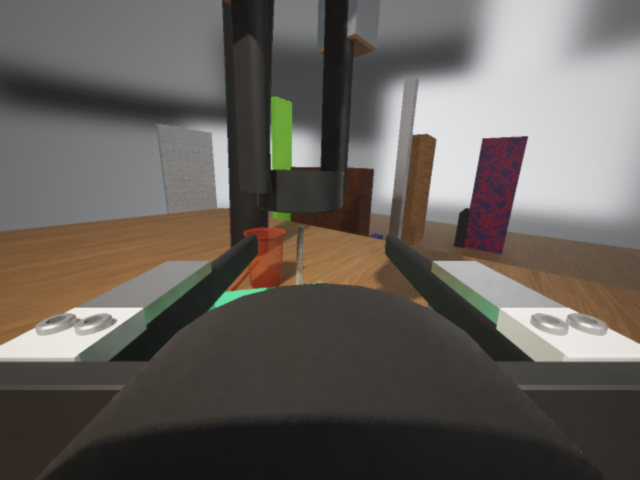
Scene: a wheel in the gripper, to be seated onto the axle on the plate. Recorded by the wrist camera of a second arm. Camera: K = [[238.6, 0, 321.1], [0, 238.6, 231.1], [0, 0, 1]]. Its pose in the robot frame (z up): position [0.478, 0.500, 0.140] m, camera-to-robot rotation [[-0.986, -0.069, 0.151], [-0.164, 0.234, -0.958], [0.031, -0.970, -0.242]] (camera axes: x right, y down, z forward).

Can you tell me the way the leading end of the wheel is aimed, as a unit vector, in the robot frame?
[0.00, 0.00, -1.00]
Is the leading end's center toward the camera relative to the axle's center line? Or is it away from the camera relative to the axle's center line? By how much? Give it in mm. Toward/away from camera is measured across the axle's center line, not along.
0.0 mm
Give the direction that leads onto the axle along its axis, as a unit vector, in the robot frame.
[0.00, 0.00, -1.00]
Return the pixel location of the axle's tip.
[300, 226]
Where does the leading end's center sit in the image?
[300, 206]
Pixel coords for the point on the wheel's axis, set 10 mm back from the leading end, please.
[300, 185]
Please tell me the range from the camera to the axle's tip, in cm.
11.6 cm
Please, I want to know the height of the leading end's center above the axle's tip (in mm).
9.6
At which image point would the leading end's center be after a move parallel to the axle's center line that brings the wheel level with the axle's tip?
[300, 226]
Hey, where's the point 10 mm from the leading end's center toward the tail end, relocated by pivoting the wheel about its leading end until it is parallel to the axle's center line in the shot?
[300, 185]
